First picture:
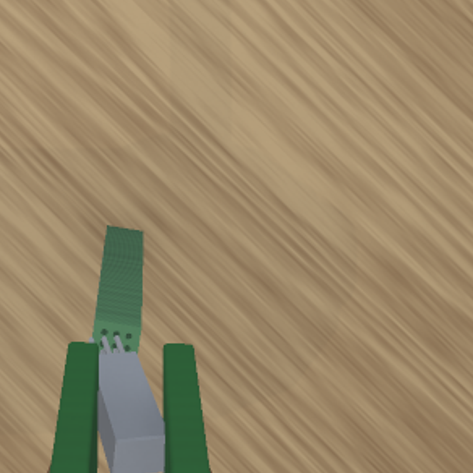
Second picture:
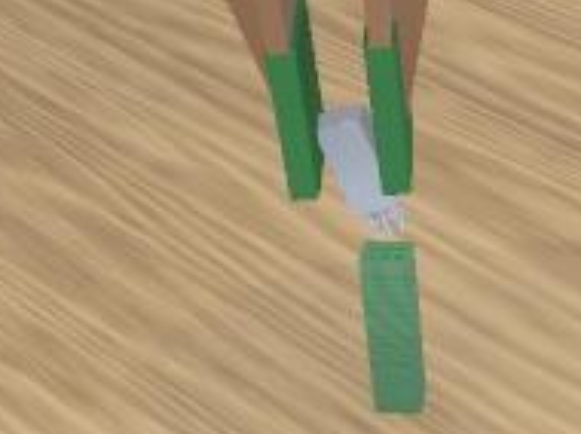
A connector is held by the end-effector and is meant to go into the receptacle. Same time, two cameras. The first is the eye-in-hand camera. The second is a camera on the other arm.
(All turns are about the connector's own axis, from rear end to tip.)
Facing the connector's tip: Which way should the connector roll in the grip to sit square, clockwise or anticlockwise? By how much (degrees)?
clockwise, 6 degrees
